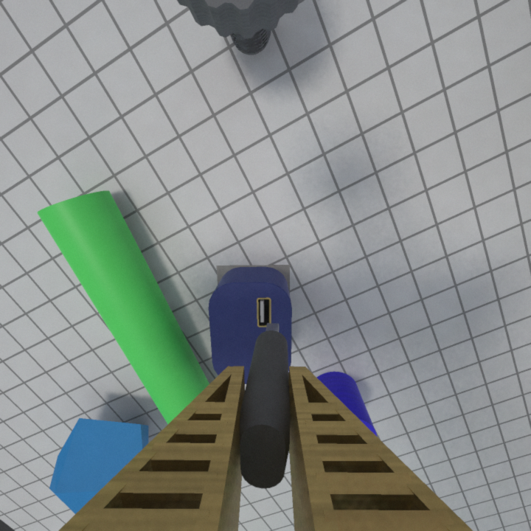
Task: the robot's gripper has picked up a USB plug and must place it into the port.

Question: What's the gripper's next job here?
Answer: Swing the USB plug's tail end 3 deg to the right and 4 deg further from the camera, pivoting on its tip. Shift the USB plug 3.6 mm to the left and 3.5 mm nearer to the camera. Then push it straight in.
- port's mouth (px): (264, 312)
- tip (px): (272, 338)
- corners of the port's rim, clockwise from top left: (258, 299), (269, 299), (269, 325), (258, 325)
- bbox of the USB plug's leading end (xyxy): [266, 322, 279, 353]
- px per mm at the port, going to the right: 2.3
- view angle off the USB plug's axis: 25 deg
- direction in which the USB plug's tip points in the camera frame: [0.06, -0.17, 0.98]
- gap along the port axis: 15.2 mm
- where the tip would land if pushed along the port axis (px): (272, 320)
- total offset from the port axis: 5.0 mm
